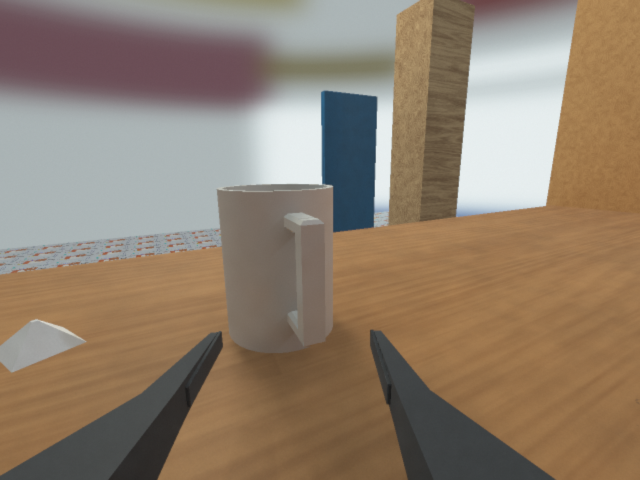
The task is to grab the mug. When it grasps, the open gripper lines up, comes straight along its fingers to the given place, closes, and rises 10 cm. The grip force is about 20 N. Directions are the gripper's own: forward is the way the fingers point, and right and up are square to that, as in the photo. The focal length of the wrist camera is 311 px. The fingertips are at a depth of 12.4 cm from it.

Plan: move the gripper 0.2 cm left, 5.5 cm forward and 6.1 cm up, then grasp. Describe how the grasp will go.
The fingers miss it, and close on air.

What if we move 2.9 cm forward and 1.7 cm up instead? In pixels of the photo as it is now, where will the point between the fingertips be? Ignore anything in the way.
[299, 273]

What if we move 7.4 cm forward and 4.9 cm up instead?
[302, 197]
